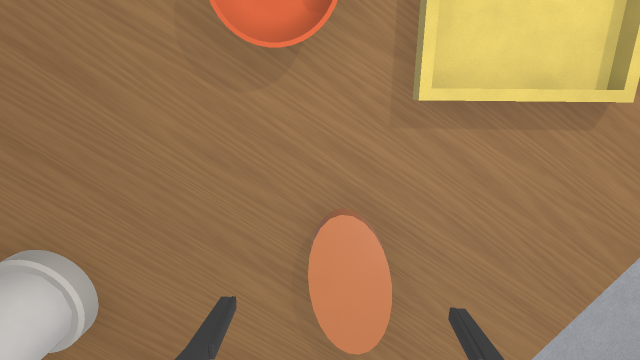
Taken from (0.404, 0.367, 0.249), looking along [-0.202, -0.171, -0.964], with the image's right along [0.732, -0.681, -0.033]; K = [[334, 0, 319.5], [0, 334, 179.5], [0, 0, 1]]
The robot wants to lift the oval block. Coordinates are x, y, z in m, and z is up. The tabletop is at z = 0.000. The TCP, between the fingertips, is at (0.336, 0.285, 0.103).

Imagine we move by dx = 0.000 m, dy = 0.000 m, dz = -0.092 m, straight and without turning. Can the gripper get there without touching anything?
Yes.

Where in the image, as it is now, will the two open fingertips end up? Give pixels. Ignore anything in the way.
(269, 229) and (408, 235)

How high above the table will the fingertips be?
0.011 m
